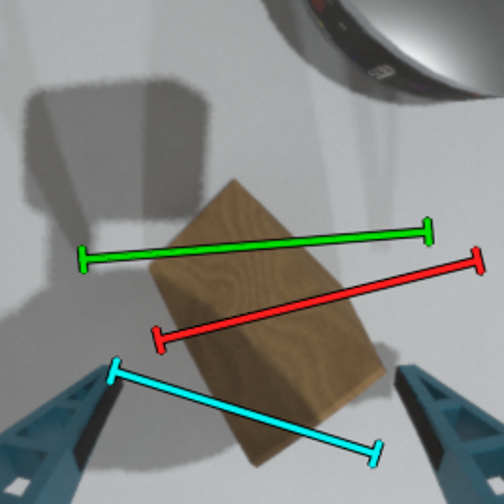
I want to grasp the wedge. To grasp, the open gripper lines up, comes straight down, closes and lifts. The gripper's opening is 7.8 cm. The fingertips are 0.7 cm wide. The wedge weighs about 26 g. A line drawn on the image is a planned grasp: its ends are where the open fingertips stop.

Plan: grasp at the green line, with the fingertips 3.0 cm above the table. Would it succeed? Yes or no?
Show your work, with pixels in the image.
Open fingertips: (82, 259) and (428, 231)
Way in: clear.
Between the pads: nothing. They close 0.6 cm to the side of it.
Answer: No
